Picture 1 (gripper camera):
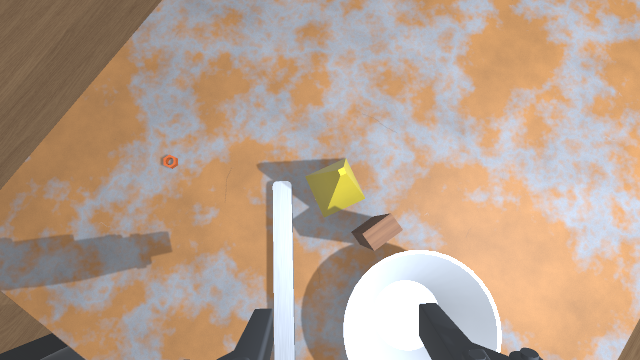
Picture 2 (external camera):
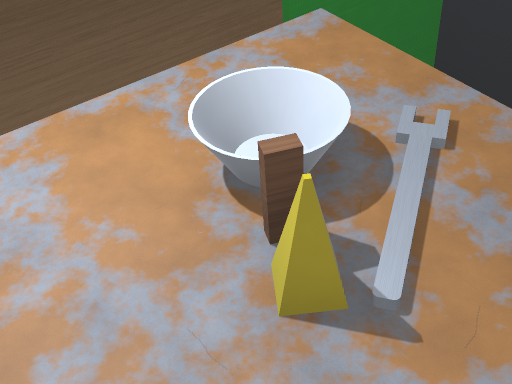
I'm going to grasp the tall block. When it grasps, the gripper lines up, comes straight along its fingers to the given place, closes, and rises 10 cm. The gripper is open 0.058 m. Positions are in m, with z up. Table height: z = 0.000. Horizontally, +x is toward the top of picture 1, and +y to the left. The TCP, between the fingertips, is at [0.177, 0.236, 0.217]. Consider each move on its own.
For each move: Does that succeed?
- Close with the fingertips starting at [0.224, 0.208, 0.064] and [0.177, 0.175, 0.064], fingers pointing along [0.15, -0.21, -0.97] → Yes.
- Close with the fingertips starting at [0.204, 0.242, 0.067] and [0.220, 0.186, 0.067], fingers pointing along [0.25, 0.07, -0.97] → No.
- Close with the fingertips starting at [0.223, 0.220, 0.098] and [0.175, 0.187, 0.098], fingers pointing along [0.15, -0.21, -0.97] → No.
